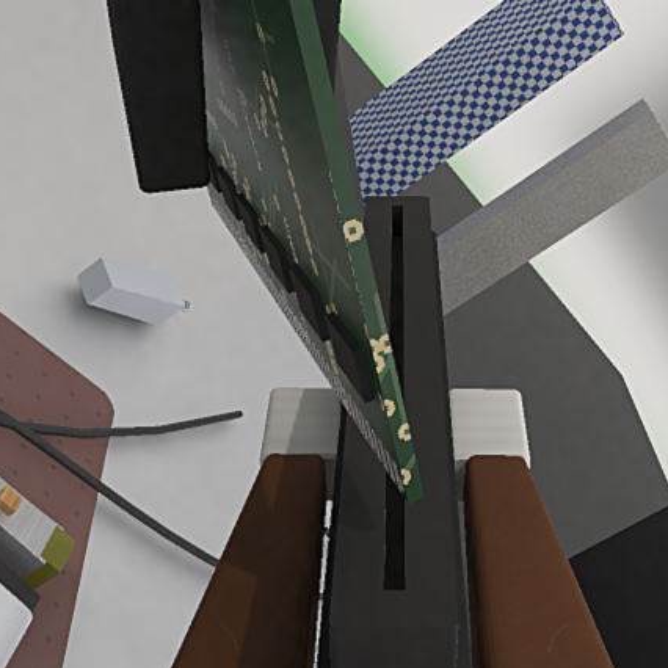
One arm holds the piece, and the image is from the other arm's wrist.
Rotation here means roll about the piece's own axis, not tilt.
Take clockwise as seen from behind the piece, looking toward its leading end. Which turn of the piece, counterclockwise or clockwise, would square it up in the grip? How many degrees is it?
Clockwise, 3°
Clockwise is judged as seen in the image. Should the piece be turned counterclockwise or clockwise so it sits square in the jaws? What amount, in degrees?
Clockwise, 3°
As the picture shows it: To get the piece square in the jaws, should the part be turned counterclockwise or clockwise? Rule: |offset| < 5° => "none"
none
